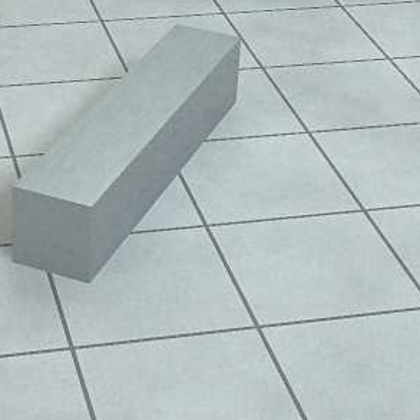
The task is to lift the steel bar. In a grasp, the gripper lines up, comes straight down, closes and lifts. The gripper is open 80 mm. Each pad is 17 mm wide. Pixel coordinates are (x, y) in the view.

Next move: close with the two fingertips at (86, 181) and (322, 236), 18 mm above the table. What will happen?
A finger hits the steel bar on the way in.
